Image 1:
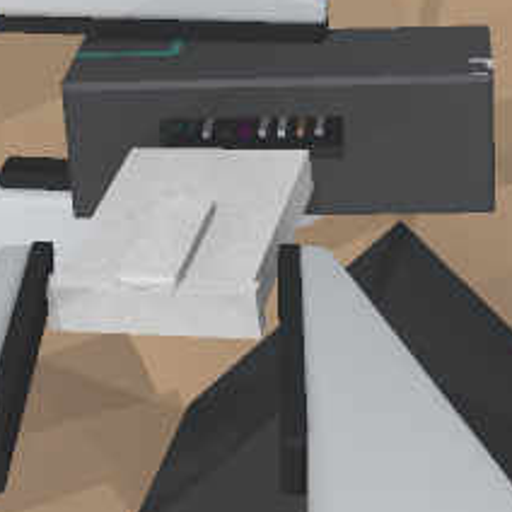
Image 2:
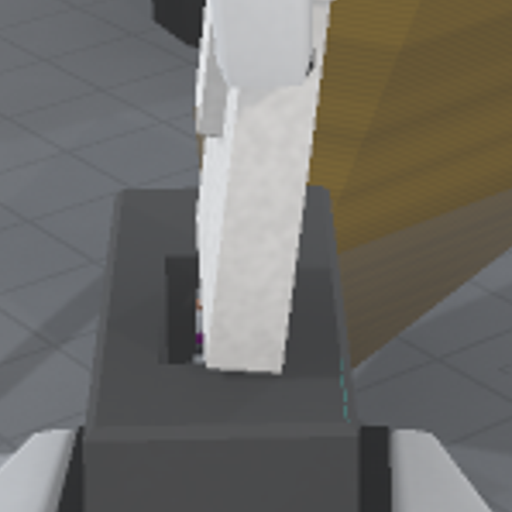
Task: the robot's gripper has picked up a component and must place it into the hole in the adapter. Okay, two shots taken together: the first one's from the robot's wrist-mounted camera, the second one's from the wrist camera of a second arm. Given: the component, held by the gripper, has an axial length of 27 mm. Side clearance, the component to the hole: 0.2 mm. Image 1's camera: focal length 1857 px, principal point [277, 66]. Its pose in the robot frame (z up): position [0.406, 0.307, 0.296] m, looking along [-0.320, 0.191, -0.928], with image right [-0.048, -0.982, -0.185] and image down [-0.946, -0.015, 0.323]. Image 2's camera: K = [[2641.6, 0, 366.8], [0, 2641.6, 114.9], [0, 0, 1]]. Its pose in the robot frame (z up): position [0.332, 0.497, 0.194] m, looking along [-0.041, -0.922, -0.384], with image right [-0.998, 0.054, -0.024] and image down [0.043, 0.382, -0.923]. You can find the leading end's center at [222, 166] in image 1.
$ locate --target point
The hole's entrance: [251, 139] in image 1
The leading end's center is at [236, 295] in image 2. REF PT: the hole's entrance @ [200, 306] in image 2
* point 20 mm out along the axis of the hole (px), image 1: [232, 220]
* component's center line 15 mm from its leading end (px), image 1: [184, 244]
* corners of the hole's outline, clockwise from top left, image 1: [158, 119], [343, 115], [345, 159], [161, 162]
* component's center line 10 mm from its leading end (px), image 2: [253, 152]
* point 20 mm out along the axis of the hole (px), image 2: [194, 0]
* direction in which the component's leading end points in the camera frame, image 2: [-0.13, 0.90, 0.42]
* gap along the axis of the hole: 1.8 mm
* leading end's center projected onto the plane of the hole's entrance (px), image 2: [236, 322]
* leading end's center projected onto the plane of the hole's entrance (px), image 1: [224, 159]
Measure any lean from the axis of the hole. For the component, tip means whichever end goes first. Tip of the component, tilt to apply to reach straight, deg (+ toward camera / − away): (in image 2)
9°
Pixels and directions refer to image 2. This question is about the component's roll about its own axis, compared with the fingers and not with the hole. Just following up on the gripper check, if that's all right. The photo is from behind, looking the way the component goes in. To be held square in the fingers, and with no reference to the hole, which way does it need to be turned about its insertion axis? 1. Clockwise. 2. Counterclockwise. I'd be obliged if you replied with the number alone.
1
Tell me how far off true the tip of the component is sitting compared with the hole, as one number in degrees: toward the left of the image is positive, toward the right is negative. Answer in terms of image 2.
7°
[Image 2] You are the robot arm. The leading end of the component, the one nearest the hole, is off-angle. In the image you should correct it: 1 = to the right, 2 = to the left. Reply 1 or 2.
1
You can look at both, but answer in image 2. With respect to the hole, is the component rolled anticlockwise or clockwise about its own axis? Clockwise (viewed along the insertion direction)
anticlockwise
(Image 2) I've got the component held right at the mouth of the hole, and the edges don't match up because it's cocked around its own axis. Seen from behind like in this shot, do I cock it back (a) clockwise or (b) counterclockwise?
a
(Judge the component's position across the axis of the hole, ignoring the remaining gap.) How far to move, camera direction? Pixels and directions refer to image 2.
3.0 mm away from the camera.
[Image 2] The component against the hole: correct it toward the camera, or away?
away
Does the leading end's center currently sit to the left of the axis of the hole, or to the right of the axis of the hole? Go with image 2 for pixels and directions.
right
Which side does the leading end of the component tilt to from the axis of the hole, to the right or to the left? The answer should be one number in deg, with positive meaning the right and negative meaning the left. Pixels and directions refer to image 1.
7
